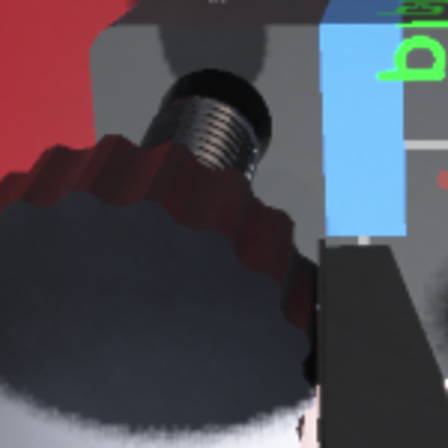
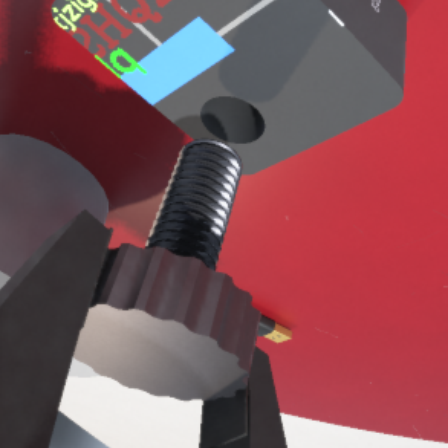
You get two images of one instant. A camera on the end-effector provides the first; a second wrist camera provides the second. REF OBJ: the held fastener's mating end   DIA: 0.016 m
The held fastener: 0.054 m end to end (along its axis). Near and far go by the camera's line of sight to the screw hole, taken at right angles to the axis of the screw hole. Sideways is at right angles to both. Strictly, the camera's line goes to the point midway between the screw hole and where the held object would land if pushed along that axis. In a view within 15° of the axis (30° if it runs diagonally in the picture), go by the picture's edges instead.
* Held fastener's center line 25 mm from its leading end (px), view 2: (185, 240)
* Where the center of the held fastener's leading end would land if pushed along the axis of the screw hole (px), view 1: (221, 117)
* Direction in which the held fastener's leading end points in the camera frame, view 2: [0.17, -0.60, 0.78]
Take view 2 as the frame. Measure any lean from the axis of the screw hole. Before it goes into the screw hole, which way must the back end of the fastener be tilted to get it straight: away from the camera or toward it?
The back end must be tilted 5.2° away from the camera.
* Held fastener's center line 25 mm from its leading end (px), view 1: (168, 231)
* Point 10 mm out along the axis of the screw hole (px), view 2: (222, 149)
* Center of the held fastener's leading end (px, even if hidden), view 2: (211, 160)
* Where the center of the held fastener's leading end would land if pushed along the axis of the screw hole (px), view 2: (226, 120)
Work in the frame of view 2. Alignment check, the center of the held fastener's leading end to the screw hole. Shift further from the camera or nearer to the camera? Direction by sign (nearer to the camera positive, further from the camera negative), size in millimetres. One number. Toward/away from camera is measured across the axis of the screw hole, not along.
0.4
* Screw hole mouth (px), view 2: (232, 120)
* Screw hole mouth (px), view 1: (214, 125)
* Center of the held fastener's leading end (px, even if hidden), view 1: (202, 147)
